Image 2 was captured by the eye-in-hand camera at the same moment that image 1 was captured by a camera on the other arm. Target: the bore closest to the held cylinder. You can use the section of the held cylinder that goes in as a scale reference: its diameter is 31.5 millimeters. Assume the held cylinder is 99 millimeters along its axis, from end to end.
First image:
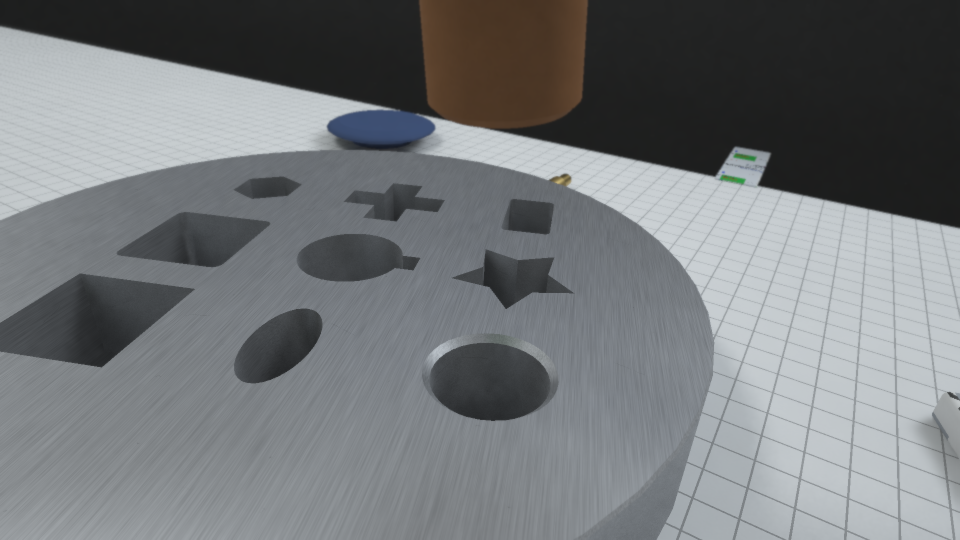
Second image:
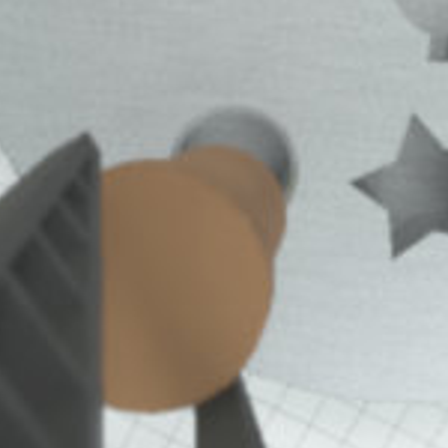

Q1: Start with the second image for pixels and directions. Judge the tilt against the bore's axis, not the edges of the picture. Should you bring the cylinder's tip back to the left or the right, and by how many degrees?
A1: The left, 4°
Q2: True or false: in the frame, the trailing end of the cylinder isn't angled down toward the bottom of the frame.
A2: True
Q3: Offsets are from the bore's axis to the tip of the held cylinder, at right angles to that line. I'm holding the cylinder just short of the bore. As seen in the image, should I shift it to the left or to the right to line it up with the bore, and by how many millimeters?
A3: To the right, 2 mm
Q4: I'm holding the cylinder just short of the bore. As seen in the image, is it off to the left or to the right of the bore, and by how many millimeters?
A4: To the left, 2 mm
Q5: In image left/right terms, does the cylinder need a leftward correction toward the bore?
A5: No
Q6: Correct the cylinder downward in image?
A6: Yes
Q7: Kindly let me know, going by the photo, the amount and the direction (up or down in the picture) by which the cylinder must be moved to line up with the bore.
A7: Down, 1 mm
